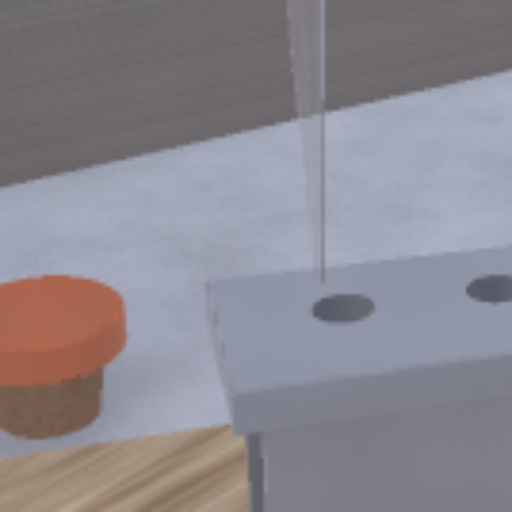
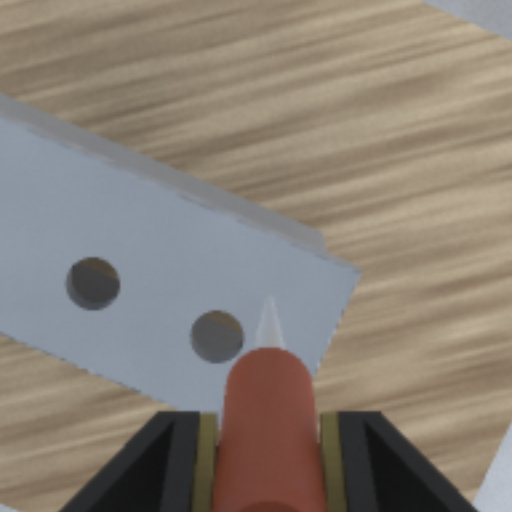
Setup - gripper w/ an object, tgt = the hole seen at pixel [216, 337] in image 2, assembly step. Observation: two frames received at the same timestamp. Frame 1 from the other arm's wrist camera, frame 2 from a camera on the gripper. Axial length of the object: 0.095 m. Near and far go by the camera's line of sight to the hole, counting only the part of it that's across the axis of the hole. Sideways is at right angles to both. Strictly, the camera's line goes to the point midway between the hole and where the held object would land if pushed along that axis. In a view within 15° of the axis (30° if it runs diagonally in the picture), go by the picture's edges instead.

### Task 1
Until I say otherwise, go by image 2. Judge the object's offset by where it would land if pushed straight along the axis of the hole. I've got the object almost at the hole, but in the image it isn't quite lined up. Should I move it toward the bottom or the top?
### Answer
bottom

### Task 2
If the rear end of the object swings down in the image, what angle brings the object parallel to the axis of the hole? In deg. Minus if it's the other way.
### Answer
-1

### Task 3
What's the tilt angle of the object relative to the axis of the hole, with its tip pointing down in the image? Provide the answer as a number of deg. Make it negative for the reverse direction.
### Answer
-1
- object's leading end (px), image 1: (319, 282)
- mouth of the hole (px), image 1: (343, 308)
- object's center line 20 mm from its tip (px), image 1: (311, 135)
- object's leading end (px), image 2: (269, 299)
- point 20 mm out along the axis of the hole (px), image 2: (211, 367)
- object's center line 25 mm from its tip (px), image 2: (269, 339)
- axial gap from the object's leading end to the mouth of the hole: 9.4 mm
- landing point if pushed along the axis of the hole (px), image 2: (269, 287)
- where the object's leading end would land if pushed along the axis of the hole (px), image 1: (322, 348)

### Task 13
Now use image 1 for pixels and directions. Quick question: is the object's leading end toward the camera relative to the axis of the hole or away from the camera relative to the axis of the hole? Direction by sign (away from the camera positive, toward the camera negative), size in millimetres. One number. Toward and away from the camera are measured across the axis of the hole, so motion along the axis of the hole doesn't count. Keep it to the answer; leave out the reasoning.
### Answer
-10.1
